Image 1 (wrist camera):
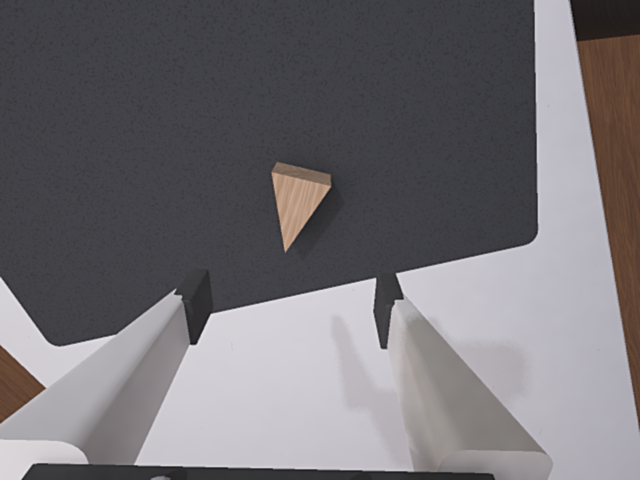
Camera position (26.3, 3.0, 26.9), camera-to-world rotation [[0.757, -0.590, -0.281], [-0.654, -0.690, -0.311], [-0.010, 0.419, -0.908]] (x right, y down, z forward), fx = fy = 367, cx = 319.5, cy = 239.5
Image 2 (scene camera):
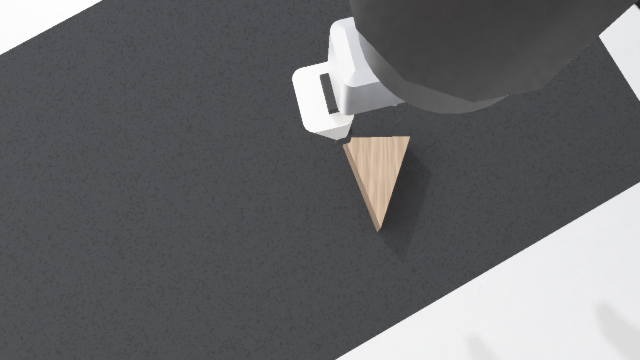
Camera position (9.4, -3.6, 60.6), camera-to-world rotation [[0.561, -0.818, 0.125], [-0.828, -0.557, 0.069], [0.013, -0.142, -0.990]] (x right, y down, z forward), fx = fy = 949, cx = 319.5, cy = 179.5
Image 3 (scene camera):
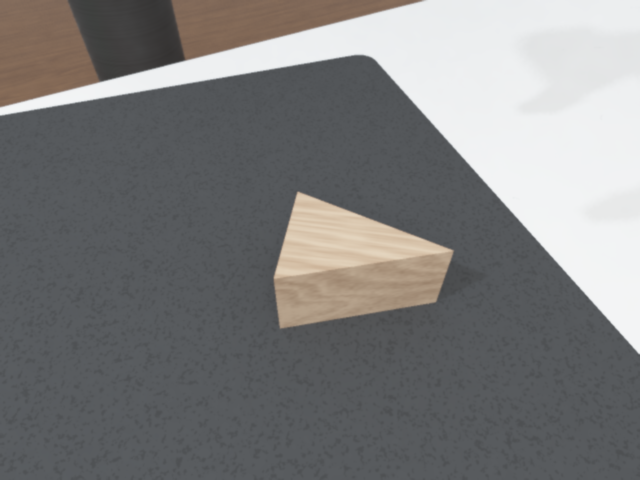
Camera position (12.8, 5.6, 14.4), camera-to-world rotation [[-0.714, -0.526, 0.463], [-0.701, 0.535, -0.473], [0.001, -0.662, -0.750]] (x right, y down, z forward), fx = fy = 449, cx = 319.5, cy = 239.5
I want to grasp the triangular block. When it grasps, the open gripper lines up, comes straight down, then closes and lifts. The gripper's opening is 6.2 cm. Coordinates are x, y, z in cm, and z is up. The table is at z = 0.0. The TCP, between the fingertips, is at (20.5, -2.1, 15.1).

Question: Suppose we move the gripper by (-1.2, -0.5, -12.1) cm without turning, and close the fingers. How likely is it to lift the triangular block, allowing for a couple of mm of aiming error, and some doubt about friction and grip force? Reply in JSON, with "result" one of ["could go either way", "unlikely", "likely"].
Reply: {"result": "could go either way"}

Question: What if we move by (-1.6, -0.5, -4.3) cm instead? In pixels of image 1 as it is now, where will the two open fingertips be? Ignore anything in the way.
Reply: (220, 267) and (344, 270)

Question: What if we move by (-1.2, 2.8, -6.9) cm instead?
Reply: (193, 198) and (309, 201)

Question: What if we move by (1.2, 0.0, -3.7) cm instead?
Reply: (252, 231) and (386, 234)

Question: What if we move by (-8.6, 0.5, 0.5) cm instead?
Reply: (65, 399) and (209, 402)

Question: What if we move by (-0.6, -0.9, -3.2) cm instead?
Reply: (236, 273) and (367, 275)

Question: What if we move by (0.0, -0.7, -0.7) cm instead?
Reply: (228, 291) and (382, 294)

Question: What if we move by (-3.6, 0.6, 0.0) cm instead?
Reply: (139, 329) and (292, 332)

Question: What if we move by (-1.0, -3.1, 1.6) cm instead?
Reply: (242, 381) and (407, 384)
